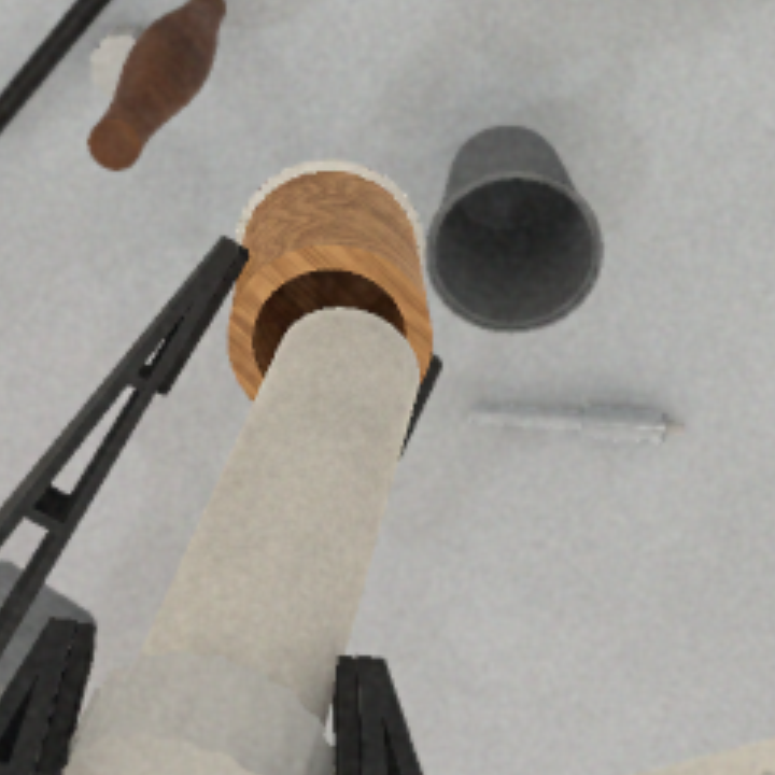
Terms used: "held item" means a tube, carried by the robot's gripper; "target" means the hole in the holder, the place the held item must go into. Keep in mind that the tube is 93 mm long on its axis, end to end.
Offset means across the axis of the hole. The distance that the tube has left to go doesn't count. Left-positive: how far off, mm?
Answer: -3 mm
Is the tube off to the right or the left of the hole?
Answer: It's off to the right.
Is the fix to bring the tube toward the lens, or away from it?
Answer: Toward the lens, 1 mm.
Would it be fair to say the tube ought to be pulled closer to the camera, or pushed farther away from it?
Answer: pulled
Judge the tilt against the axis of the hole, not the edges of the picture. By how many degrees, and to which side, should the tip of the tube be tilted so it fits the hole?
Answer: 12° to the left
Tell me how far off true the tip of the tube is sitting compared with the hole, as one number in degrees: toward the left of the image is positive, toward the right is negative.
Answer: -12°
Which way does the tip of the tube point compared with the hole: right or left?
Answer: Right
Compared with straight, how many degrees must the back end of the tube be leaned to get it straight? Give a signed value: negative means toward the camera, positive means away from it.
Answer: -8°
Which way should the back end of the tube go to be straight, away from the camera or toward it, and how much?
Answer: Toward the camera, 8 degrees.
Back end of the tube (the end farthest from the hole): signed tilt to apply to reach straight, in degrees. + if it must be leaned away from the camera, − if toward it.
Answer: -8°
